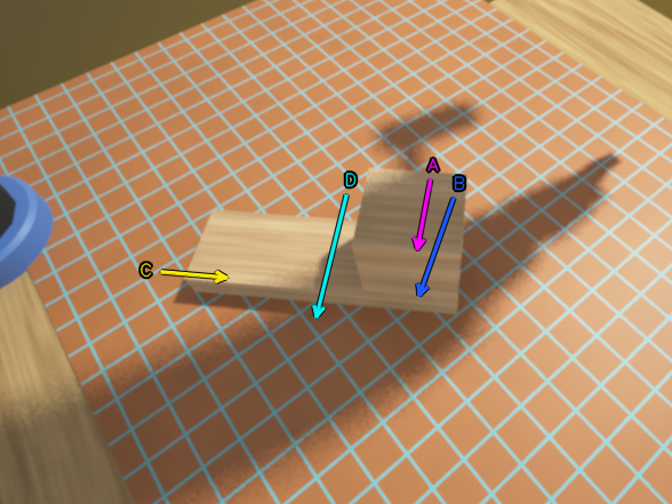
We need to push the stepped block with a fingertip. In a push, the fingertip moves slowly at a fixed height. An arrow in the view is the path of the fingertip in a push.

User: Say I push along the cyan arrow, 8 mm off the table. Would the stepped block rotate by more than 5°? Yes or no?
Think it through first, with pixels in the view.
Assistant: The push goes from [346, 195] to [316, 316].
In the view, it goes mostly down.
The center of mass is at [371, 248]. Projected to the push's height, it's at [375, 263].
The push's line passes left of the center of mass.
Pushing down, left of the center of mass, turns it counterclockwise.
Answer: Yes
